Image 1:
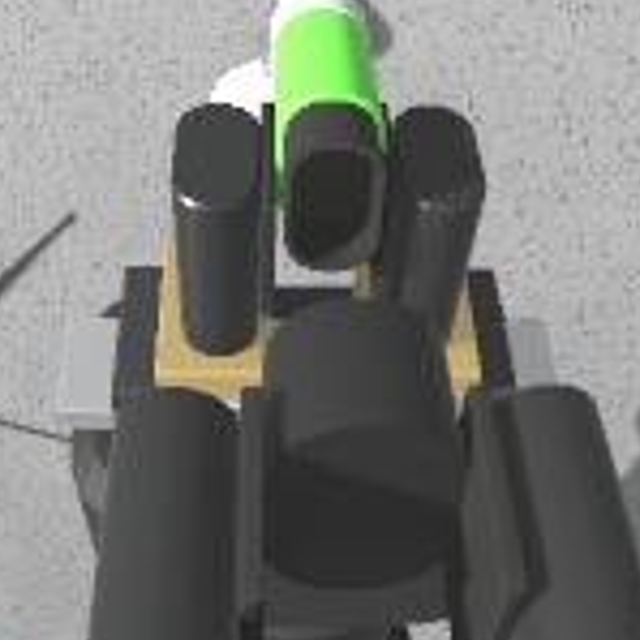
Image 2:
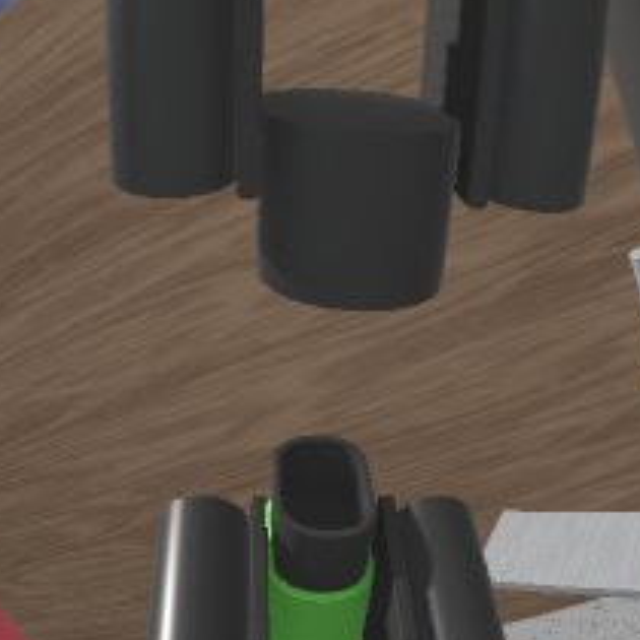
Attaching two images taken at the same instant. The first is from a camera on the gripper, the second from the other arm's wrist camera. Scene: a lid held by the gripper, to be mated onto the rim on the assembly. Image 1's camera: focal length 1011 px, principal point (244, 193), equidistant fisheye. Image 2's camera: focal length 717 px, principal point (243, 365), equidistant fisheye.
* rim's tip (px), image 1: (333, 209)
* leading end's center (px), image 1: (350, 390)
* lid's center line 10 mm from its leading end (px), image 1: (357, 466)
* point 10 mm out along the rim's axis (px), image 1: (339, 261)
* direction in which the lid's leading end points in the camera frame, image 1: [0.01, -0.60, 0.80]
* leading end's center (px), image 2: (343, 258)
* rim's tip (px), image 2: (323, 481)
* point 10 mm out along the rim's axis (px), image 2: (329, 415)
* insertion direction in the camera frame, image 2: [-0.01, 0.87, 0.49]
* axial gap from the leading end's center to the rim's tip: 29.8 mm
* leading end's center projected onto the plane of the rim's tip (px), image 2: (323, 484)
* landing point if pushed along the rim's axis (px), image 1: (333, 213)
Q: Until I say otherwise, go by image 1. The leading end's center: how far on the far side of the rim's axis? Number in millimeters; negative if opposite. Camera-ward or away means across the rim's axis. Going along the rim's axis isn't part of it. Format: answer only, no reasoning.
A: 0.5
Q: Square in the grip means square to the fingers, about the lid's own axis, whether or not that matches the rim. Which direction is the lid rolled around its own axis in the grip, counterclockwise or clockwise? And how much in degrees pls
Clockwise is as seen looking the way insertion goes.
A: 0°
